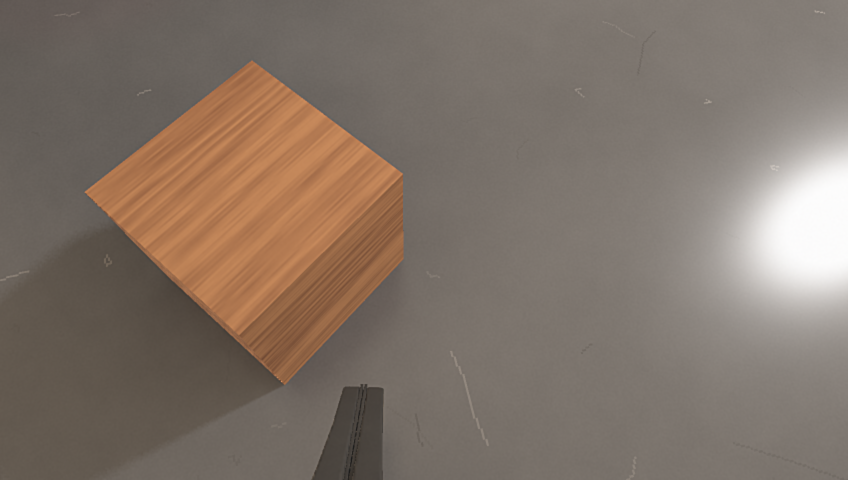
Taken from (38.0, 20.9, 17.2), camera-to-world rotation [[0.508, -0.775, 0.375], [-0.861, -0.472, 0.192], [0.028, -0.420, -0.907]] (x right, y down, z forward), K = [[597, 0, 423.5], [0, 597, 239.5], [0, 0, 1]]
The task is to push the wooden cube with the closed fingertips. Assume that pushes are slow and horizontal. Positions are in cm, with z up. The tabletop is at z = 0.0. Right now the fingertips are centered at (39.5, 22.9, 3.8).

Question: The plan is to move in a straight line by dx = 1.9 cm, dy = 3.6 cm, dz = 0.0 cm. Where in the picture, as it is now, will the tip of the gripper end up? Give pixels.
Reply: (282, 251)

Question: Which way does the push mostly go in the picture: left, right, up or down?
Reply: up

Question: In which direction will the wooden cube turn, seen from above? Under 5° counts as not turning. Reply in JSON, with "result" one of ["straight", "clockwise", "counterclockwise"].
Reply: {"result": "straight"}

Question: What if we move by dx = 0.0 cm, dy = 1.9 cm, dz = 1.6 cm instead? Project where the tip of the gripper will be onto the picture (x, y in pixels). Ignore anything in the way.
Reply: (281, 335)
